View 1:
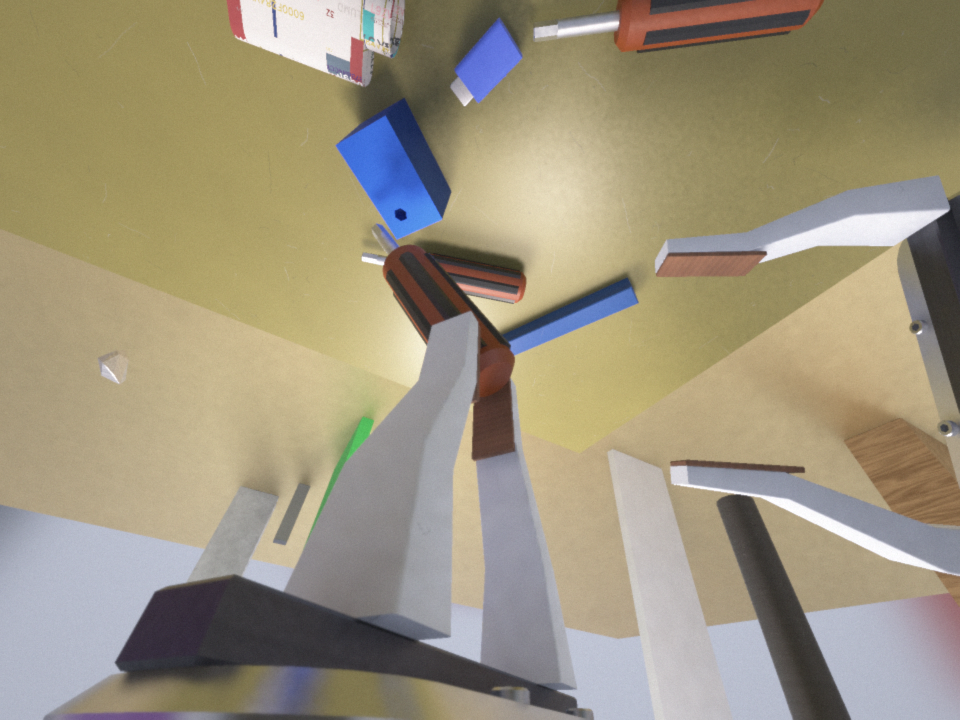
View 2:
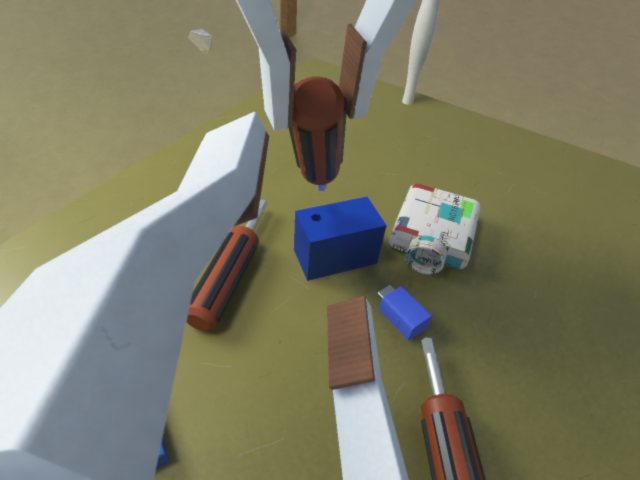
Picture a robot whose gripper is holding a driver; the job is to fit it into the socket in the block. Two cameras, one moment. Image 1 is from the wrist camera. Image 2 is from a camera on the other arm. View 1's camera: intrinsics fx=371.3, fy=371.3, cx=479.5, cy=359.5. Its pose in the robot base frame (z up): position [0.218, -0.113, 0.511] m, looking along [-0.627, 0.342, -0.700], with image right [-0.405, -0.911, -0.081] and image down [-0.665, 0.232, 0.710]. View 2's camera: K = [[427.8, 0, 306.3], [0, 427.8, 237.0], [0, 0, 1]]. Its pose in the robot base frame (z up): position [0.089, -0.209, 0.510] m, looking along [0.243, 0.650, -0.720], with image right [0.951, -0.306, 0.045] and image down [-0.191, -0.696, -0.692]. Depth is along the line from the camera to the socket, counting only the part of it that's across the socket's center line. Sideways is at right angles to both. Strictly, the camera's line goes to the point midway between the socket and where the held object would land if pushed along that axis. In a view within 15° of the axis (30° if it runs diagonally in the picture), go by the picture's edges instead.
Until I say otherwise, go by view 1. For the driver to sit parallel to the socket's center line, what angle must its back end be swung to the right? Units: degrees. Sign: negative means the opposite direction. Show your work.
Tip at [377, 229]
50 mm back along its center line: [417, 282]
If it were straight, that would be at [342, 288]
The difference has a component of 62.5 px to the right
At about 2.62 px/mm, that's 62.5 / 2.62 = 23.9 mm
Its back end leans asin(23.9 / 50) = 29° that way, so its tip points to the left
=> -29

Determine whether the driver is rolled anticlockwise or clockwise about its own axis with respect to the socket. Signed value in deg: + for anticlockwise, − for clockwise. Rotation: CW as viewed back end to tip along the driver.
8
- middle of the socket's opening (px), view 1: [400, 214]
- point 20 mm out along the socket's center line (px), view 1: [391, 232]
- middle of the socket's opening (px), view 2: [316, 217]
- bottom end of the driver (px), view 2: [321, 186]
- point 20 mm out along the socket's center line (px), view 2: [318, 193]
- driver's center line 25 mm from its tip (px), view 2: [320, 173]
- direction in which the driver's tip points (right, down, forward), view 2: [0.05, 0.17, 0.98]
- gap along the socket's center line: 19.8 mm
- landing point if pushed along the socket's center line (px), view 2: [319, 210]
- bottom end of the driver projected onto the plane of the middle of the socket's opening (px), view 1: [387, 211]

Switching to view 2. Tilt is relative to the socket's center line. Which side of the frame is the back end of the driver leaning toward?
Left
